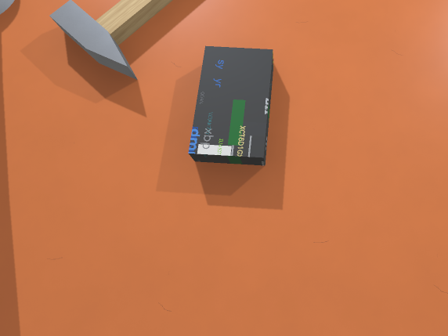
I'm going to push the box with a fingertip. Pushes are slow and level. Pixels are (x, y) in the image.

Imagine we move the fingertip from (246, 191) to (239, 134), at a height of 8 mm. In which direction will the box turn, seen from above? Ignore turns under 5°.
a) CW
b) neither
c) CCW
b

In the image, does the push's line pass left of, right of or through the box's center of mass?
Through it

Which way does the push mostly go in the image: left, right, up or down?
up
